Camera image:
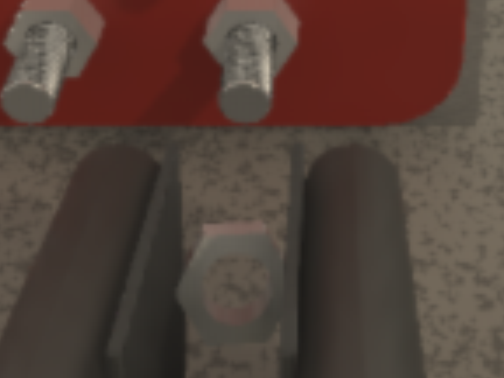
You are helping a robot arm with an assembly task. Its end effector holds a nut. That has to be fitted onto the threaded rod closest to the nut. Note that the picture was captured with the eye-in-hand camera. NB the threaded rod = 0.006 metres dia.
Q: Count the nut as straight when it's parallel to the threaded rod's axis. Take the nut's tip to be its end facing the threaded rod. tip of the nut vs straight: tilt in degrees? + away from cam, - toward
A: +32.2°
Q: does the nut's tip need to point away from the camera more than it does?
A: no
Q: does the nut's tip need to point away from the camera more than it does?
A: no
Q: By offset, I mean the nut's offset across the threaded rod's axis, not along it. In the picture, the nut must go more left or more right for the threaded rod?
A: More left
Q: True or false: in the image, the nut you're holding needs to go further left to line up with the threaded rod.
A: True
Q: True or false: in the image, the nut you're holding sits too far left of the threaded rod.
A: False
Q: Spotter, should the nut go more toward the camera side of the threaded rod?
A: Yes
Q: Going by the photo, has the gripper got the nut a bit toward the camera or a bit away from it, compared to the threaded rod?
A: A bit away from the camera, 3.6 mm.
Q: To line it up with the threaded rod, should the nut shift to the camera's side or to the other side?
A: the camera's side
